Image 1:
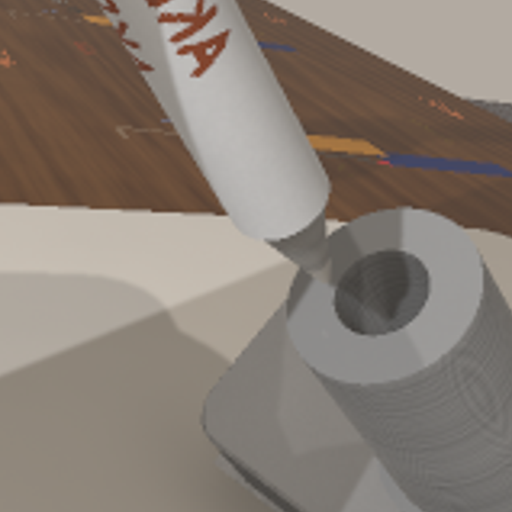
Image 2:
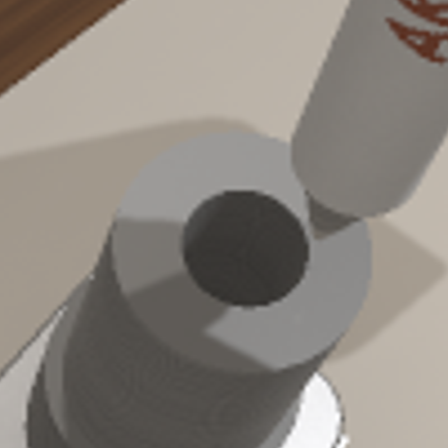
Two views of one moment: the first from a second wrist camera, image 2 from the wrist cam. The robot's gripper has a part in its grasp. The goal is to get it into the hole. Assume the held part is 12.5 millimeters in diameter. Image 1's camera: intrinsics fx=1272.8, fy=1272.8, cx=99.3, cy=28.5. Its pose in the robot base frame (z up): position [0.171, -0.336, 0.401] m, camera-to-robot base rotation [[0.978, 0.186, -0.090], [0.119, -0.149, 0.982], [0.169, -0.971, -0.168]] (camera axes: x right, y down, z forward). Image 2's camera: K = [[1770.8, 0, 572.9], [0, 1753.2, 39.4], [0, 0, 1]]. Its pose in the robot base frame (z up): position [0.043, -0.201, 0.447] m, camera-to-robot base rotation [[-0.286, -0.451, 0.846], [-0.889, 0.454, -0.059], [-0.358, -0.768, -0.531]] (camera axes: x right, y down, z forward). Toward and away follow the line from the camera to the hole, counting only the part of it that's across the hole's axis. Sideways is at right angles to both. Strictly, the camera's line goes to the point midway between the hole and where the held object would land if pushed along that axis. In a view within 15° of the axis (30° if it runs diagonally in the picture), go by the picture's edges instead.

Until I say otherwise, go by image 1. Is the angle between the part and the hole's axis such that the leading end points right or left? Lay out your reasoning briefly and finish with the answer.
Leading end at (325,279)
30 mm back along its center line: (235,120)
If it were straight, that would be at (222,128)
The difference has a component of 15.6 px right
At about 8.87 px/mm, that's 15.6 / 8.87 = 1.8 mm
Its tail end leans asin(1.8 / 30) = 3° that way, so its leading end points left
Answer: left
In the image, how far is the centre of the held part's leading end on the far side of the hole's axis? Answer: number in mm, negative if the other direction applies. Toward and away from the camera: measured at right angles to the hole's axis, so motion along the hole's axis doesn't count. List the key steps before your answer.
Image 1: leading end at (325,279), hole at (381,291)
Image 2: leading end at (318,235), hole at (246,247)
Let g be the gap along the axis, d the offset away from image 1's camera, and s the offset to the right in image 1
s ≈ -5.1 mm
In image 1 it looks 4.8 mm out along the axis: 0.65 g + 0.76 d + 0.02 s = 4.8
In image 2 it looks 4.4 mm out along the axis: 0.44 g - 0.76 d + 0.48 s = 4.4
Solving: g = 10.8 mm, d = -2.8 mm
Answer: -2.8
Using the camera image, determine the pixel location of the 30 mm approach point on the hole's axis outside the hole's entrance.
(288,149)
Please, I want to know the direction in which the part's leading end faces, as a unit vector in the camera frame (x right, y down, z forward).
[0.44, 0.71, 0.55]
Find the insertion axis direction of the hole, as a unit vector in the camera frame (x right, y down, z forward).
[0.49, 0.68, 0.55]
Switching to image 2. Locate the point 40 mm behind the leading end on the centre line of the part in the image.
(425,17)
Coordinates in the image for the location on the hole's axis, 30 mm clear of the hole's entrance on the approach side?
(317,117)
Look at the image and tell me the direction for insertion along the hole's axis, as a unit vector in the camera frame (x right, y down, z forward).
[-0.36, 0.49, 0.79]
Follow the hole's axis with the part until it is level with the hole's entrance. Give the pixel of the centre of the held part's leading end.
(293,276)
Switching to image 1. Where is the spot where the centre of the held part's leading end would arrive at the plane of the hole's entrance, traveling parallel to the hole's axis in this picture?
(357,326)
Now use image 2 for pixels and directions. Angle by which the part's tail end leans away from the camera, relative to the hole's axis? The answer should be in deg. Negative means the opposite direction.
2
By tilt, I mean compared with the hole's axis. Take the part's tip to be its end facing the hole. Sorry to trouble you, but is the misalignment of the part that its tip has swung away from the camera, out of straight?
No
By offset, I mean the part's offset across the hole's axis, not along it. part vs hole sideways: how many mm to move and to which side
5.7 mm, left
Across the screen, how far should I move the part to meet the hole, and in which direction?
5.7 mm to the left
